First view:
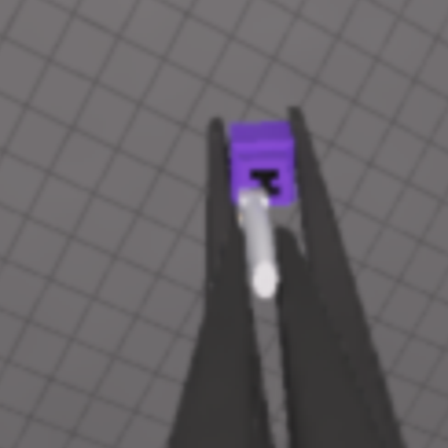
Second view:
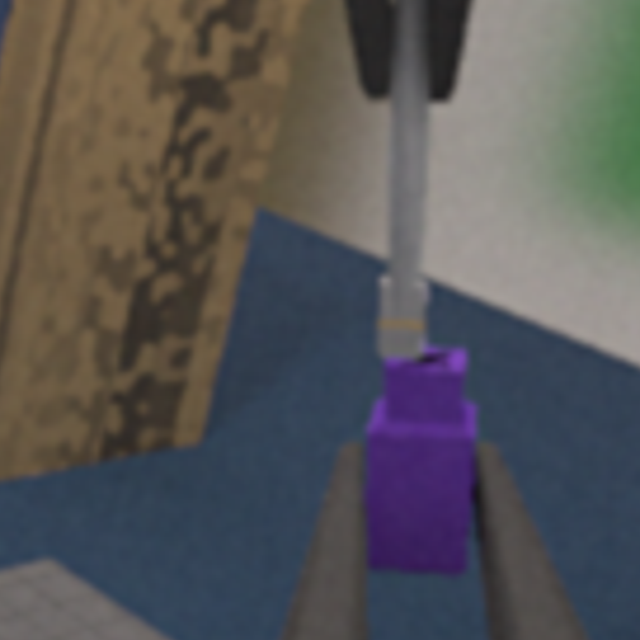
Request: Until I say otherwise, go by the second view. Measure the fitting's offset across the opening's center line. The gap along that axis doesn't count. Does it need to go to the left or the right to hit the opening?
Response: right
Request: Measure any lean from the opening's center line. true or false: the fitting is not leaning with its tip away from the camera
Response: true
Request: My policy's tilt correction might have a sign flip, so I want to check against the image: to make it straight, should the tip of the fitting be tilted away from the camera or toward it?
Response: The tip should be tilted away from the camera.
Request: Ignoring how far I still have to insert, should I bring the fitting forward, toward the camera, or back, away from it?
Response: I should bring it back.
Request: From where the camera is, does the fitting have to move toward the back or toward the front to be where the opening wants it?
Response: back
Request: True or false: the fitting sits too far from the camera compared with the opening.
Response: False
